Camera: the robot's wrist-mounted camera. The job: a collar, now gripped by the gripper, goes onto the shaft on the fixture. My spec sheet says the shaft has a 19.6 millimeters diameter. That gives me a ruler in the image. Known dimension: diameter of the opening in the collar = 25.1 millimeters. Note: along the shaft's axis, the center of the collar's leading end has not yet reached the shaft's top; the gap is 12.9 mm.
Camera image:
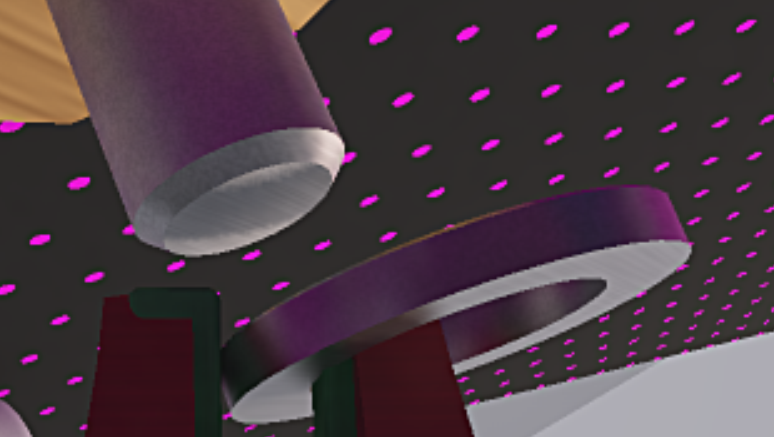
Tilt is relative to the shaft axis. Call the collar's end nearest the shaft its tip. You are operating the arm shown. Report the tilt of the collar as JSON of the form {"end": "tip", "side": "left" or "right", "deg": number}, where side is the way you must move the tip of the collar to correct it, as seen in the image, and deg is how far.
{"end": "tip", "side": "left", "deg": 3}
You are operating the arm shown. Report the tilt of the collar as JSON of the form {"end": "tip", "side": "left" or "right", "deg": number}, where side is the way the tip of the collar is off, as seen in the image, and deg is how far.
{"end": "tip", "side": "right", "deg": 3}
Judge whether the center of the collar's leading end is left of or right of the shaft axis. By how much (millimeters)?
11.7 mm right
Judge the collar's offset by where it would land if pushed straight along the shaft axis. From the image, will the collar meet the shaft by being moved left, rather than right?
Yes
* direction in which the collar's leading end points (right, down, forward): [-0.31, -0.92, 0.25]
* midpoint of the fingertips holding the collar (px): [265, 307]
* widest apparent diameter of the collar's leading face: 484 px
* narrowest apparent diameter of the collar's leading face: 94 px
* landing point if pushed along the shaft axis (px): [374, 156]
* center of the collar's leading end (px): [436, 289]
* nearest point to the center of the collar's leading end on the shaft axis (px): [304, 345]
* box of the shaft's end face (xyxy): [163, 162, 332, 255]
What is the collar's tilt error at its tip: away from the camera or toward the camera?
The tip is off by 4° toward the camera.
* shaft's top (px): [248, 211]
